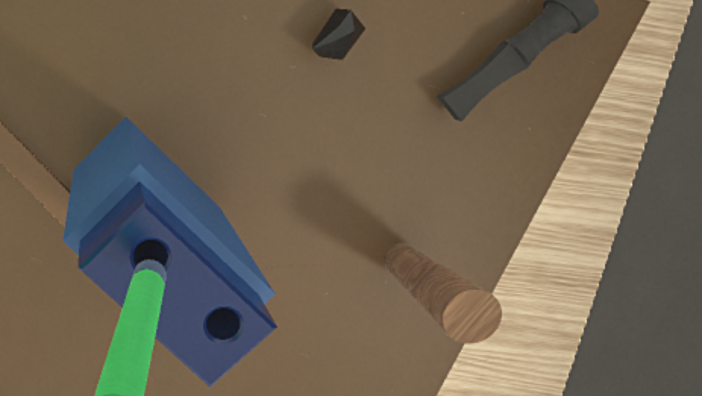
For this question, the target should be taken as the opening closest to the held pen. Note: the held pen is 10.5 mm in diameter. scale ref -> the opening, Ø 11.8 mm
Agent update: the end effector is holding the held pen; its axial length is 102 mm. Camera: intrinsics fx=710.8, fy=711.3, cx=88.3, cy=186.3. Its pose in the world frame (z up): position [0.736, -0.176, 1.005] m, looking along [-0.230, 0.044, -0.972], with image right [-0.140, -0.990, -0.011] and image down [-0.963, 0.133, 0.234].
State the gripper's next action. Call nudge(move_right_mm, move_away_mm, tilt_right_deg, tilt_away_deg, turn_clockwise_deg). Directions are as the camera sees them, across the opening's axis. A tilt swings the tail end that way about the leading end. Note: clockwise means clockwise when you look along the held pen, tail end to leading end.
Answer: nudge(1.3, -2.4, 9, 2, 0)
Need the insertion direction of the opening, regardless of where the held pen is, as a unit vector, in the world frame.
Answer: [0.00, 0.00, -1.00]
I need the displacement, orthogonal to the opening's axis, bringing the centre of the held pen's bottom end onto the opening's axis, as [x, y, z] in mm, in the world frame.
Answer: [2.5, -1.1, 0.0]
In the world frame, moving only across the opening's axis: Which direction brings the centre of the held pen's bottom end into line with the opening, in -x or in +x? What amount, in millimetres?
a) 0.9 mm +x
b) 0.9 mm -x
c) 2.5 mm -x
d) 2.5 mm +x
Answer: d
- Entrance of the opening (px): (150, 257)
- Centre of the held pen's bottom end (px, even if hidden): (150, 274)
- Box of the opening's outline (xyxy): [133, 240, 168, 273]
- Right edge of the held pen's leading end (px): (163, 272)
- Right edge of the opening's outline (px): (168, 253)
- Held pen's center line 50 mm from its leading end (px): (133, 342)
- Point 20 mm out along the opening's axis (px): (155, 278)
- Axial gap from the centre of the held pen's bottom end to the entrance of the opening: 8.8 mm
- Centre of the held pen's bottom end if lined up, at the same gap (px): (152, 266)
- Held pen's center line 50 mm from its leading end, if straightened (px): (164, 343)
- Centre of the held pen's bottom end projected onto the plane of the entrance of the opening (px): (148, 264)
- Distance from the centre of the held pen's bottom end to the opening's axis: 2.7 mm
